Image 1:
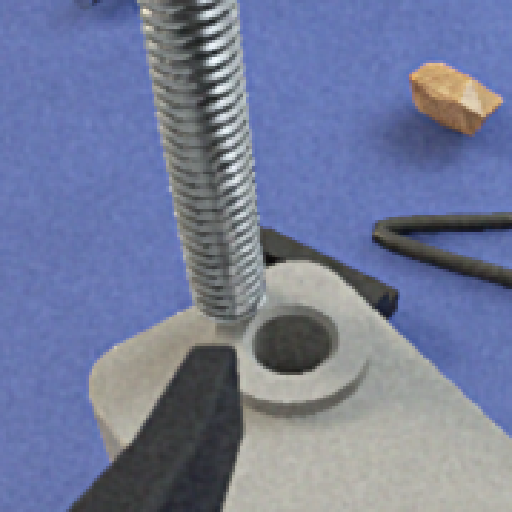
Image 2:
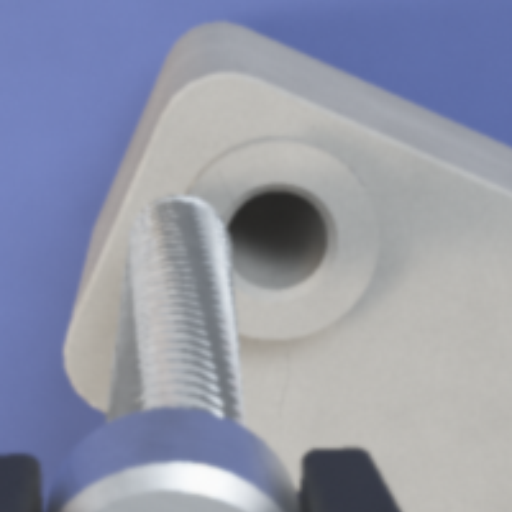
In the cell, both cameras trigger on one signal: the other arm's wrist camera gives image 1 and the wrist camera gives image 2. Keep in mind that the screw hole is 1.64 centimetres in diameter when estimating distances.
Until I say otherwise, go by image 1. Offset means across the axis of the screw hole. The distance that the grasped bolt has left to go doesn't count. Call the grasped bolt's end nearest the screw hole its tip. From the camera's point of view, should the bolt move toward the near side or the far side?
Toward the near side.
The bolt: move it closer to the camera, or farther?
Closer
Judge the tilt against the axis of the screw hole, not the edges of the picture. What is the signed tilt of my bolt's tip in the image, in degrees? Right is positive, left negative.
2°
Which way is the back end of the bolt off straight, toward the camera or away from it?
Toward the camera, by 2°.
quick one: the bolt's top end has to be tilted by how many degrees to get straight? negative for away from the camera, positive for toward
-2°
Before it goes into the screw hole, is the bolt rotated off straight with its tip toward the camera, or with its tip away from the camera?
It's rotated with its tip away from the camera.
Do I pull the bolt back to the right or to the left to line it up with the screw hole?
right
